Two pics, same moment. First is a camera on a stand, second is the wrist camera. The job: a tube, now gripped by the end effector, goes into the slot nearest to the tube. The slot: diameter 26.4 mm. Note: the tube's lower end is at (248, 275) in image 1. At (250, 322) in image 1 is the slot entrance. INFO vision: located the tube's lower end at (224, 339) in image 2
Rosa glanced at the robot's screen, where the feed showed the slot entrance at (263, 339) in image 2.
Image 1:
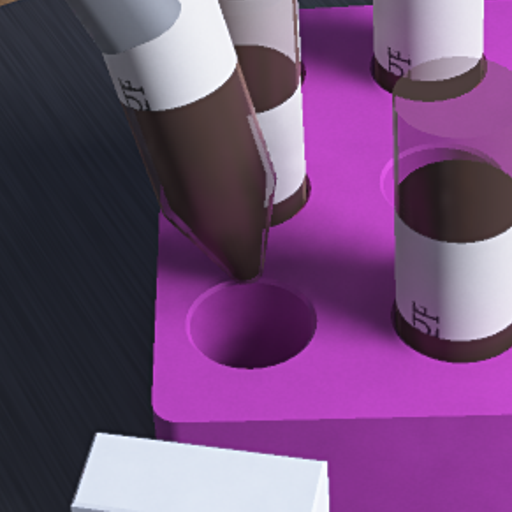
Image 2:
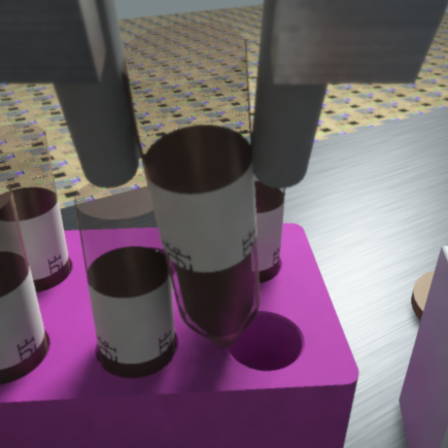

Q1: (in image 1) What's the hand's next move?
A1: Tilt the tube's tail end 12.5° to the right and 6.9° toward the viewer, pivoting on its tip. Move the tube 14 mm toward the viewer. Then slide it straight in.
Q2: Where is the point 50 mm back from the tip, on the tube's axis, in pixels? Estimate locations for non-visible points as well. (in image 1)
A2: (181, 89)
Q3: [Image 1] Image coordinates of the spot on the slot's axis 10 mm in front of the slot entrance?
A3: (248, 288)
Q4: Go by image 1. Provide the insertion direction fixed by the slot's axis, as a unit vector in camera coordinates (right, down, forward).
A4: [0.13, 0.79, 0.60]
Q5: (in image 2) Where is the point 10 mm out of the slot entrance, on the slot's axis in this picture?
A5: (265, 317)
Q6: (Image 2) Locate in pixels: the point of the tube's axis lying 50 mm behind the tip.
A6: (210, 243)
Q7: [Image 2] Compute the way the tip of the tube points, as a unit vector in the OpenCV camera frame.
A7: [0.09, 0.72, 0.69]
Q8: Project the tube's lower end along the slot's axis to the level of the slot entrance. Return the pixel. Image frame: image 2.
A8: (224, 341)
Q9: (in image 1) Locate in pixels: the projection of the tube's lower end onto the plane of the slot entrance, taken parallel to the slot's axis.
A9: (248, 278)
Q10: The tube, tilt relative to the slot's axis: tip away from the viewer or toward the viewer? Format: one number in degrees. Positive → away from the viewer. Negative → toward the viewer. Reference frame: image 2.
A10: 13.6
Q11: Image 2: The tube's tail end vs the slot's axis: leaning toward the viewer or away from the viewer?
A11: toward
